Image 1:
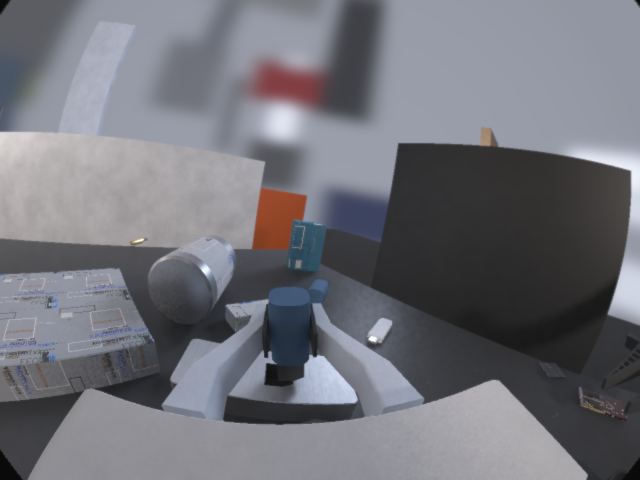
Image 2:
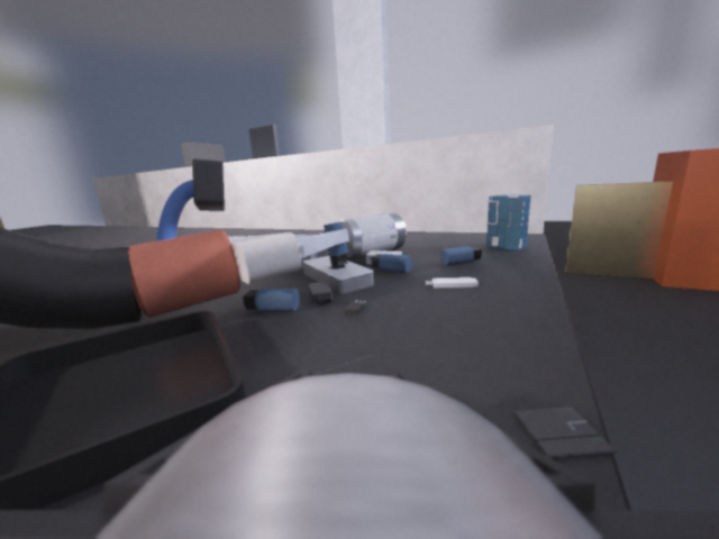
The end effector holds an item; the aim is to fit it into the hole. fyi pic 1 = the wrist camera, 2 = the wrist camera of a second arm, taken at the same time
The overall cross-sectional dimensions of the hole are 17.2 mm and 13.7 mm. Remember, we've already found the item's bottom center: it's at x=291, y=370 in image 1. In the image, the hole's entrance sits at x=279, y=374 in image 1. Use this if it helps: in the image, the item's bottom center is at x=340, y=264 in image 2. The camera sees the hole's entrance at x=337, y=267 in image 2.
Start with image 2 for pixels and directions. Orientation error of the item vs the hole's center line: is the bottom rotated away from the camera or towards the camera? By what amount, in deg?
towards, 5.8 deg
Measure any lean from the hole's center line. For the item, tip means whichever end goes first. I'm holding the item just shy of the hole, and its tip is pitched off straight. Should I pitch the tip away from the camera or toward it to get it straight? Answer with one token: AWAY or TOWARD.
AWAY
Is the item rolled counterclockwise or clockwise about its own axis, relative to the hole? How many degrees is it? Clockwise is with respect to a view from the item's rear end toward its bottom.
0.0 deg
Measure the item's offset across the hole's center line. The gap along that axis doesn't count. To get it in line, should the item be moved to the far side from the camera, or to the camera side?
To the far side from the camera, 5.0 mm.
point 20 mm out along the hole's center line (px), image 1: x=282, y=345
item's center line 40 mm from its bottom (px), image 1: x=289, y=304
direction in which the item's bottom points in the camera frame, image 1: [-0.04, 0.98, 0.21]
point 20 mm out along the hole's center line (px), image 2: x=336, y=249
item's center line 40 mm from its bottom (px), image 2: x=333, y=227
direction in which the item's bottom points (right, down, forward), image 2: [0.19, 0.97, 0.18]
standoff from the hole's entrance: 3.9 mm
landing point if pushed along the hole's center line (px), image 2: x=340, y=268
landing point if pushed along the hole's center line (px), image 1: x=290, y=375
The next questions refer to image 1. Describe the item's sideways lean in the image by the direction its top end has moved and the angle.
Left, 7.9°
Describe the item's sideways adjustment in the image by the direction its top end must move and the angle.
Right, 7.9°
